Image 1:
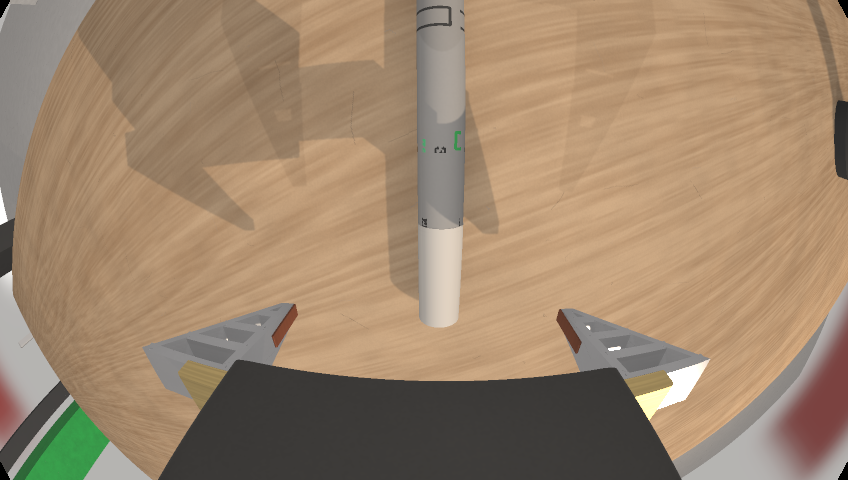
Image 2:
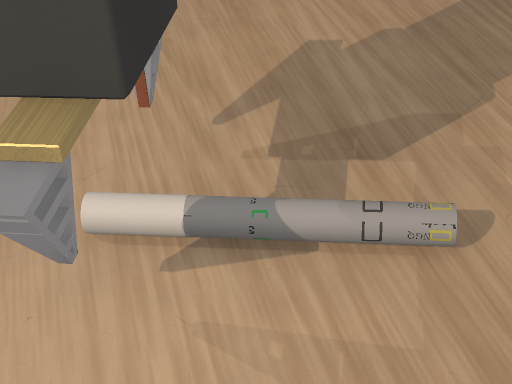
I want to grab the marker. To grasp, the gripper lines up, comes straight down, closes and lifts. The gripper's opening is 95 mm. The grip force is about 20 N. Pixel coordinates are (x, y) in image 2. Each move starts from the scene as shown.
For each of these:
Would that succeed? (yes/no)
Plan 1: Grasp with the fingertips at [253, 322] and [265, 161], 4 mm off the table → yes
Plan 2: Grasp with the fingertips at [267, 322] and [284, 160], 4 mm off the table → yes
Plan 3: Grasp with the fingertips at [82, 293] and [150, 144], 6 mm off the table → yes
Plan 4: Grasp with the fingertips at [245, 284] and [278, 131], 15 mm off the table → no
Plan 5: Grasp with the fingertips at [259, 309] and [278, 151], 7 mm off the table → yes
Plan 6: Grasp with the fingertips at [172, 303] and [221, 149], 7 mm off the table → yes
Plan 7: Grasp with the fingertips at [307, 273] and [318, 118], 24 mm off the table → no
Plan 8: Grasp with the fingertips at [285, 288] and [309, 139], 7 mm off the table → yes
